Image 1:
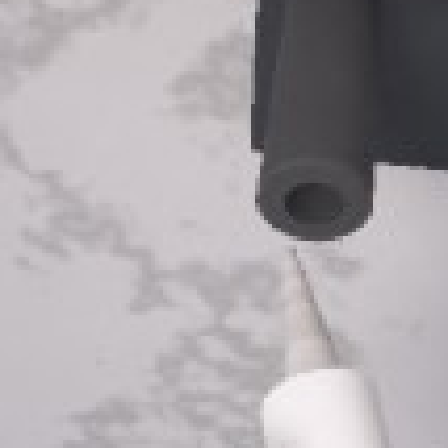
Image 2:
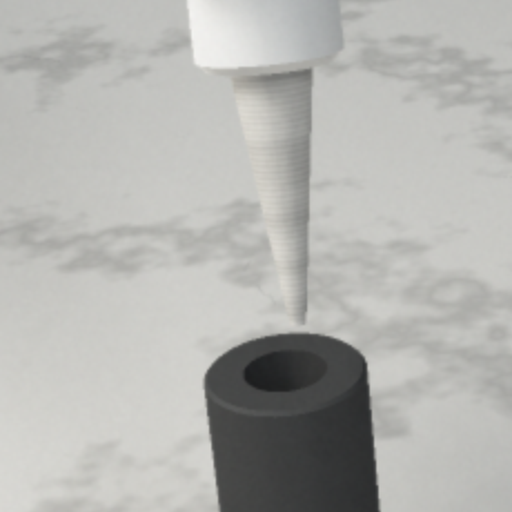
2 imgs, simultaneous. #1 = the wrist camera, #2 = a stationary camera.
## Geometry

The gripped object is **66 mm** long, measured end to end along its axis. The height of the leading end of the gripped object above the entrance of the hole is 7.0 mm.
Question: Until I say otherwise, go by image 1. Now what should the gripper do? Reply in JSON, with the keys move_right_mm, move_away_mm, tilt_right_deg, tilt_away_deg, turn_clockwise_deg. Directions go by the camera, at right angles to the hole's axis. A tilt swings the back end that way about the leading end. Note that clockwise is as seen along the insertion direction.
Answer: {"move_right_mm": 3.0, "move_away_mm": -2.3, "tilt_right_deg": -12, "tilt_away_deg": 2, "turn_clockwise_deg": 0}
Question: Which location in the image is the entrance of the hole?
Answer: [314, 203]
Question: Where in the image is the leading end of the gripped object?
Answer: [288, 247]
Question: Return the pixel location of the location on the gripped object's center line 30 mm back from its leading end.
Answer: [323, 422]
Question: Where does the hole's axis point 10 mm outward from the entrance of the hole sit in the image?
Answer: [309, 254]
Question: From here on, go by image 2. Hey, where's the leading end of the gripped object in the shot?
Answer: [298, 323]
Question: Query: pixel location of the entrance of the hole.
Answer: [285, 370]
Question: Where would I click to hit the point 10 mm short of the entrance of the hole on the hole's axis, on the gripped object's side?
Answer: [276, 284]
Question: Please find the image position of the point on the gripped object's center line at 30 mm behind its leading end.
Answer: [266, 26]
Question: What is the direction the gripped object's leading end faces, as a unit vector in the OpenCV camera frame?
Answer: [0.10, 0.98, 0.19]
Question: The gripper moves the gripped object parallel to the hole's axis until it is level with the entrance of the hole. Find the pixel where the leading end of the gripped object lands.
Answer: [304, 384]
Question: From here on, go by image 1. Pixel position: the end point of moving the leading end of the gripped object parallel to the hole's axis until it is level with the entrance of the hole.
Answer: [292, 212]
